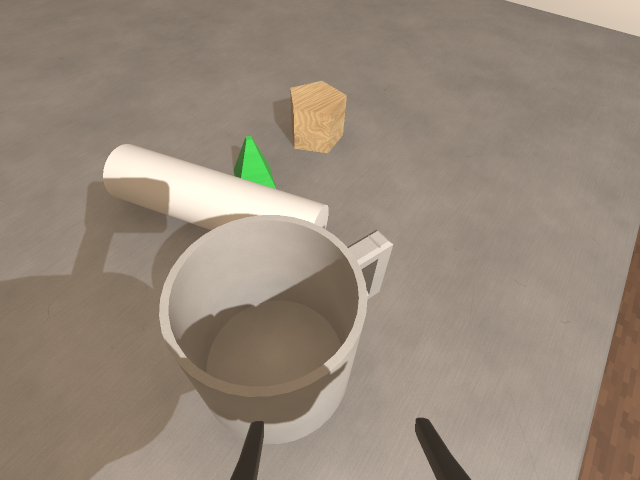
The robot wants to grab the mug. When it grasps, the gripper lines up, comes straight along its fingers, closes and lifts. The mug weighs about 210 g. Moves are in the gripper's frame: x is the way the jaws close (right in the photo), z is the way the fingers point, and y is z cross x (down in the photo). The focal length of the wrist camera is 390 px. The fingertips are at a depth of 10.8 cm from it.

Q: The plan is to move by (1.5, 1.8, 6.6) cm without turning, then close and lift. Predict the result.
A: A finger hits the mug on the way in.

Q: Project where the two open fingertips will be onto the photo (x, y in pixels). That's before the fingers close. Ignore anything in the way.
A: (312, 375) and (404, 374)

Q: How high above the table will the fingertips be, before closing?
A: 4.3 cm

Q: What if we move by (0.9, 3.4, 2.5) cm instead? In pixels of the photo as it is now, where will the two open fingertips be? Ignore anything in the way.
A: (297, 476) and (416, 473)
